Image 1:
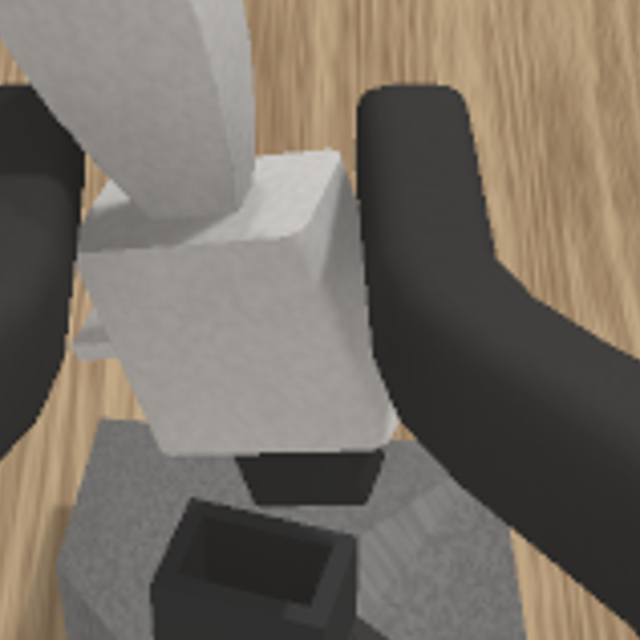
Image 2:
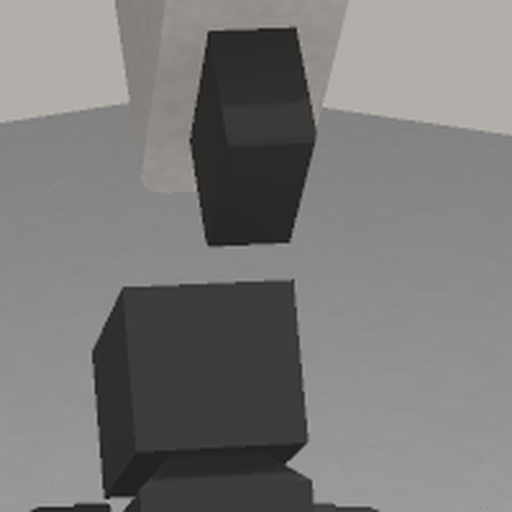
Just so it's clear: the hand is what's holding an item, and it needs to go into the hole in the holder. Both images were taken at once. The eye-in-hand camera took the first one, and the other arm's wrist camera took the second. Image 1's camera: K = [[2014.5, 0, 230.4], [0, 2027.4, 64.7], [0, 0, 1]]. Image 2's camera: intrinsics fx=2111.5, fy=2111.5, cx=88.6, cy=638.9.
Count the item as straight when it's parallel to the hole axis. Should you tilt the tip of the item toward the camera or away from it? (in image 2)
away
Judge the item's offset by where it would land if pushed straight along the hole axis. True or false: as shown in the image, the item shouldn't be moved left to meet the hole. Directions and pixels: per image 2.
False
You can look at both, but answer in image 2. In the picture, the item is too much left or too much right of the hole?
Too much right
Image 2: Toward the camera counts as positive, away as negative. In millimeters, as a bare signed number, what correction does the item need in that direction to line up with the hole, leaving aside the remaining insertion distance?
-2.8
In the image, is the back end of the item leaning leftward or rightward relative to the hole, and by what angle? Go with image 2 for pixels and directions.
Leftward, 4°
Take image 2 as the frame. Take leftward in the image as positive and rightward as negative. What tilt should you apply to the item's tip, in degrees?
4°
